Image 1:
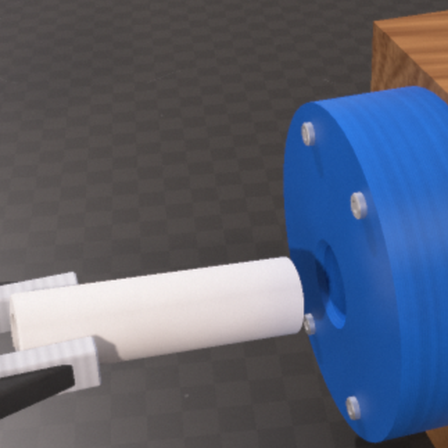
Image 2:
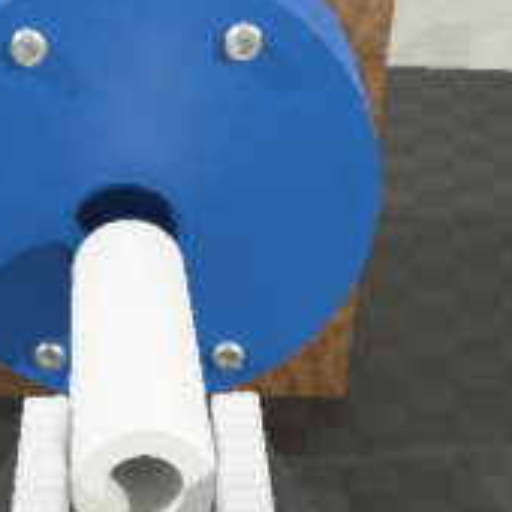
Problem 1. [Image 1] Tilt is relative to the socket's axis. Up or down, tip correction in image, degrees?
Up 3°

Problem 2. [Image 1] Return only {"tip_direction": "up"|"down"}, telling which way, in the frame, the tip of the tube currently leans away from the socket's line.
{"tip_direction": "down"}

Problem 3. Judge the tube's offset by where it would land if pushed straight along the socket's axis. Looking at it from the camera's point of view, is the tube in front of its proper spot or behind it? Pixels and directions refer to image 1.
front

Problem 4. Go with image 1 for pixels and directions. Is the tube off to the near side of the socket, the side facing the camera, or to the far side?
near

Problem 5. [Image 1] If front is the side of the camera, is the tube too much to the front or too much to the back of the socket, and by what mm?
Too much to the front, 1 mm.

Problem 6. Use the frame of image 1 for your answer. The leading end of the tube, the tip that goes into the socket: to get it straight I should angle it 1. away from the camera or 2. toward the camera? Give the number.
2

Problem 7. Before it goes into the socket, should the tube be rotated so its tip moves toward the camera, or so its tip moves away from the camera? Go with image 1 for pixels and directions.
It should be rotated so its tip moves toward the camera.

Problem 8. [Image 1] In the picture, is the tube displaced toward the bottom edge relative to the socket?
Yes

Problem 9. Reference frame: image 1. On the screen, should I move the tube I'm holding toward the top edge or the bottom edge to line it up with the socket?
top

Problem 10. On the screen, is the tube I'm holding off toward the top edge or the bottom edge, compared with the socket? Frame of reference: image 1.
bottom
